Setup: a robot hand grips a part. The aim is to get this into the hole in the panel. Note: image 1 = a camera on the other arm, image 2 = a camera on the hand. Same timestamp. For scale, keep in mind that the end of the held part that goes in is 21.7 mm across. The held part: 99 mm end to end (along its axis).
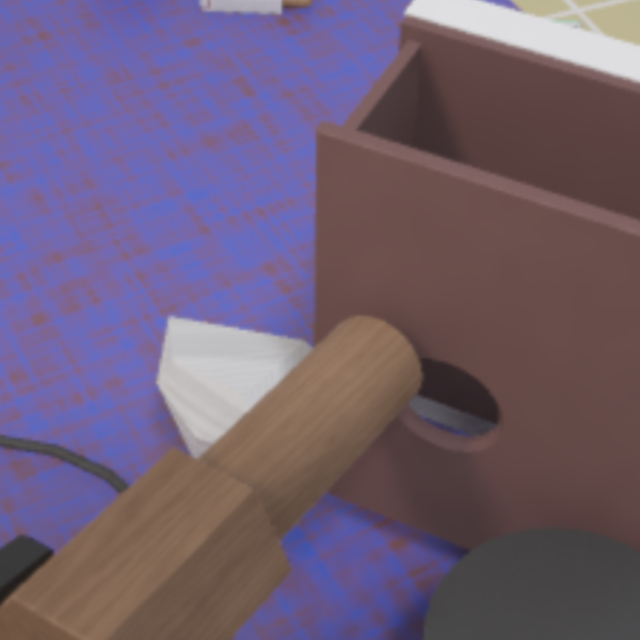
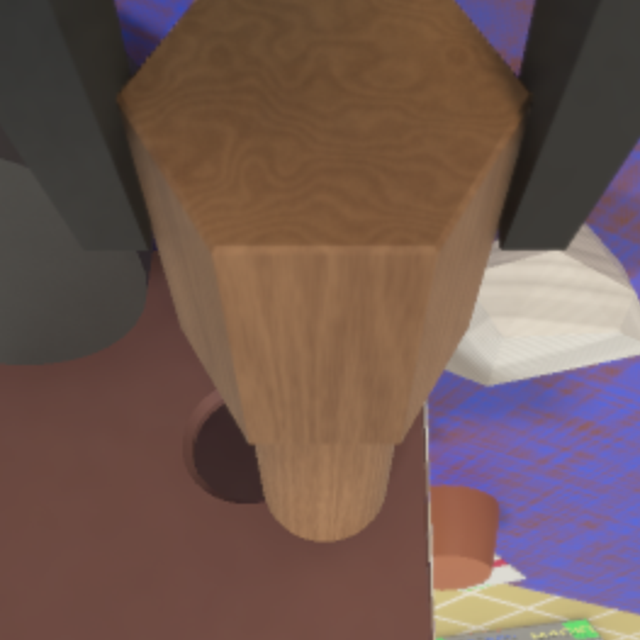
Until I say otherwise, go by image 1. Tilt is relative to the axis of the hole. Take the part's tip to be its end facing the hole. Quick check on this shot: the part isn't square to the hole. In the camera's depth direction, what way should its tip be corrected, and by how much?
Toward the camera, 6°
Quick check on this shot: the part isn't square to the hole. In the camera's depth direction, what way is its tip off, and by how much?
Away from the camera, 6°
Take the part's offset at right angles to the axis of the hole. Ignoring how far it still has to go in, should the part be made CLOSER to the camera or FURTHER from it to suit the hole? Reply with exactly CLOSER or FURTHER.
FURTHER
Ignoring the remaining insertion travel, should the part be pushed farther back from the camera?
Yes.
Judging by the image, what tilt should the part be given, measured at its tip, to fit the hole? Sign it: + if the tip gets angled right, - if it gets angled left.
-9°
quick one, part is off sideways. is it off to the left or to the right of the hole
to the left
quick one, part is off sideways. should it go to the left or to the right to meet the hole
to the right
